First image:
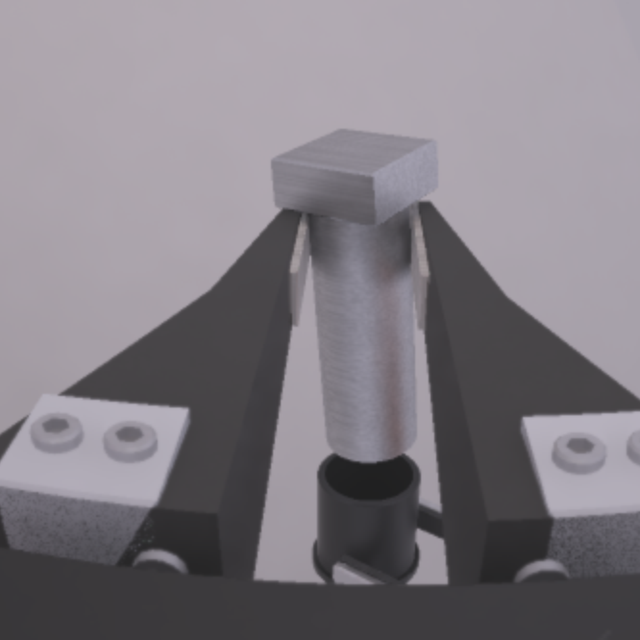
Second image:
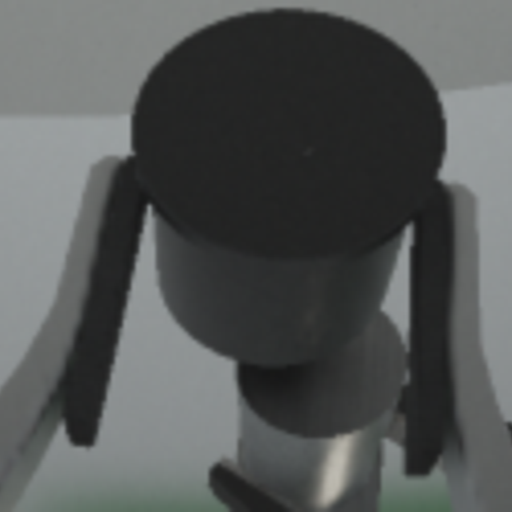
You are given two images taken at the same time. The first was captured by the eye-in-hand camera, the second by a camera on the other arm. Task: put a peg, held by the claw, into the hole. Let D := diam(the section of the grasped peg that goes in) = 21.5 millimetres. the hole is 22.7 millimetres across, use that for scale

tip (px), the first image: [371, 434]
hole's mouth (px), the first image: [369, 473]
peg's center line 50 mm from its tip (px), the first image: [360, 244]
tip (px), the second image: [321, 362]
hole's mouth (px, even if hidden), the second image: [273, 266]
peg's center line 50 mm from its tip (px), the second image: [310, 447]
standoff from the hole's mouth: 19 mm
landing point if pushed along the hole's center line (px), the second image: [335, 306]
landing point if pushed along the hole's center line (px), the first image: [369, 494]

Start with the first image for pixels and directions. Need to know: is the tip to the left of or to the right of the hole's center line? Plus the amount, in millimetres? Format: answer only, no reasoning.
0 mm

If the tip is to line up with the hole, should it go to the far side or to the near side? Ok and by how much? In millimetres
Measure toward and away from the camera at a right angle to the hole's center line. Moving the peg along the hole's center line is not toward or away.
far side, 9 mm

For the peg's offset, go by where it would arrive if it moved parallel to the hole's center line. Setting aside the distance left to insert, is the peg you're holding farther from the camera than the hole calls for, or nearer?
Nearer

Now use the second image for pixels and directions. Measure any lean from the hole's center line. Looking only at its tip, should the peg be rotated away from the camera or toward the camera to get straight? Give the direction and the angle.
Away from the camera, 3.6°
